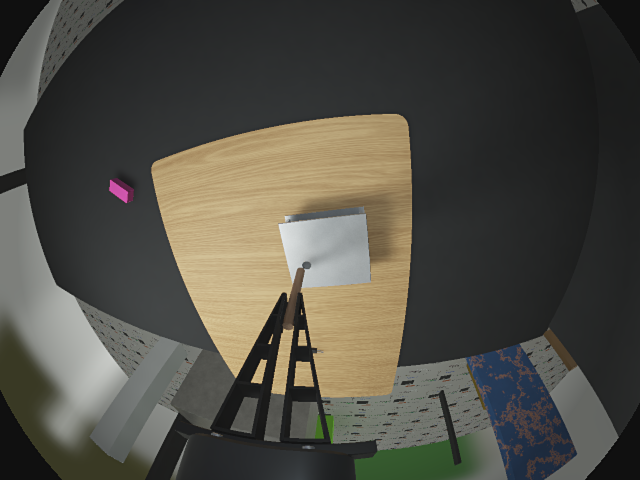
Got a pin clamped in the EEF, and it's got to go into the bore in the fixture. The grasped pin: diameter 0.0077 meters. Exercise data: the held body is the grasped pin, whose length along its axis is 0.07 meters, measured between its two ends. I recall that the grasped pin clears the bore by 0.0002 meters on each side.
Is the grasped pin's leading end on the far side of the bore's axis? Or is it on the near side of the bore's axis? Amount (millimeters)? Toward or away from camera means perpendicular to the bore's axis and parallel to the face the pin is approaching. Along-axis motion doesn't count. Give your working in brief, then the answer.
Leading end at (300, 270), bore at (306, 265)
Gap along the axis ≈ 7.1 mm
Pushed straight in, it lands at (302, 267)
Its miss has a component of 2.9 px to the far side
Scale that way ≈ 0.9 px/mm
Offset = 2.9 / 0.9 = 3.2 mm
So: far side, 3.2 mm
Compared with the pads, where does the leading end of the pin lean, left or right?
right
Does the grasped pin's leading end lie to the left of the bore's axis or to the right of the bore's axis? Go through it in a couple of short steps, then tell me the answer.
Leading end at (300, 270), bore at (306, 265)
Gap along the axis ≈ 7.1 mm
Pushed straight in, it lands at (302, 267)
Its miss has a component of 3.9 px left
Scale that way ≈ 1.06 px/mm
Offset = 3.9 / 1.06 = 3.7 mm
So: left
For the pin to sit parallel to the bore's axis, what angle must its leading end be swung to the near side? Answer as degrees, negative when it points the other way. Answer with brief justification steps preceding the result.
Leading end at (300, 270)
50 mm back along its center line: (292, 307)
If it were straight, that would be at (288, 305)
The difference has a component of 1.1 px to the far side
At about 0.99 px/mm, that's 1.1 / 0.99 = 1.1 mm
Its back end leans asin(1.1 / 50) = 1° that way, so its leading end points to the near side
So: -1
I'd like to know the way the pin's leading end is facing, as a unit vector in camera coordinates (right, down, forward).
[0.04, -0.40, 0.92]
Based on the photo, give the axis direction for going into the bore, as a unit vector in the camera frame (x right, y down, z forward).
[0.09, -0.36, 0.93]
